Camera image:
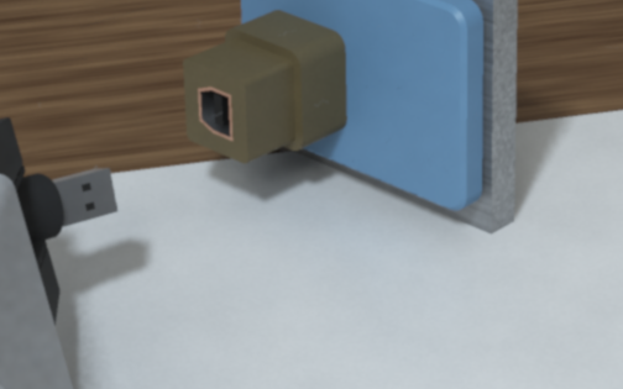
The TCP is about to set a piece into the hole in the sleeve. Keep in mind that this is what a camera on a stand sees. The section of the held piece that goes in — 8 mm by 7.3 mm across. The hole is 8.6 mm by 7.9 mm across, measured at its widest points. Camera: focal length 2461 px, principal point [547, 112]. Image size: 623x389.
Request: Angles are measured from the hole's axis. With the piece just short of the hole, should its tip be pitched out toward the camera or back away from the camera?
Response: Back away from the camera
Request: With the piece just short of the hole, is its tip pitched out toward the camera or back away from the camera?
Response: Out toward the camera
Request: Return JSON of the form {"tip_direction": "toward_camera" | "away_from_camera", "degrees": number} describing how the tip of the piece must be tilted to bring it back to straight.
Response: {"tip_direction": "away_from_camera", "degrees": 2}
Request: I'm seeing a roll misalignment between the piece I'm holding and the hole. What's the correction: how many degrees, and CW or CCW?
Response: 20° CW
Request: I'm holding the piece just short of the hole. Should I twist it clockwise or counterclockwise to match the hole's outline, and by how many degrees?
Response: Clockwise, 20 degrees.
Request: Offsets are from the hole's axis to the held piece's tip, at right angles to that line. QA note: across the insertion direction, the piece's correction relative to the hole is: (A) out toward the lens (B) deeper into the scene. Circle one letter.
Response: B
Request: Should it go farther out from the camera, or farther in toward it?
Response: Farther out from the camera, 8 mm.
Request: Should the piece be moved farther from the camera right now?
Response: Yes
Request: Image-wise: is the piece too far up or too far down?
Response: Too far down
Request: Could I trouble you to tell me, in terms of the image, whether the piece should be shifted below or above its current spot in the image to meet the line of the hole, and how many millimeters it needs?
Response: Above, 5 mm
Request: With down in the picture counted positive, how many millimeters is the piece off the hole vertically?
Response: 5 mm
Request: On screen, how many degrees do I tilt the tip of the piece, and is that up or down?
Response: 8°, up
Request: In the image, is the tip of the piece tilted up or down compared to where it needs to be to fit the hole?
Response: down
